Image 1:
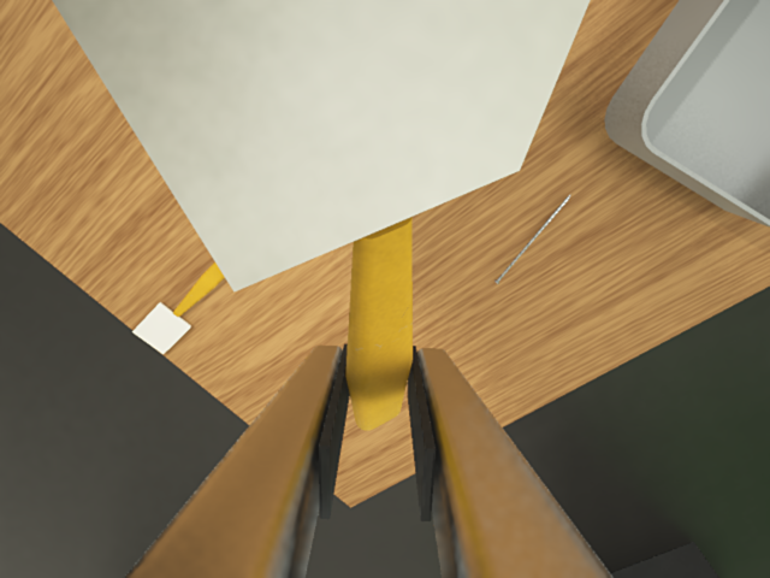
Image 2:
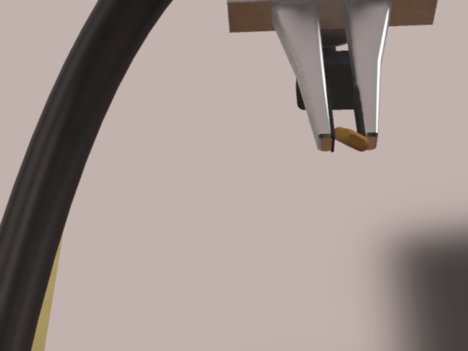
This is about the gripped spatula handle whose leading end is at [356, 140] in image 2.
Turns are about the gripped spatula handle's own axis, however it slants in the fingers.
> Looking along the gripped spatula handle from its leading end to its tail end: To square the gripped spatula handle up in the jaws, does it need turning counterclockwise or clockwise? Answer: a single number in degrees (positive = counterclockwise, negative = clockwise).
+30
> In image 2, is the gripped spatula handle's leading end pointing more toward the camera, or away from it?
toward
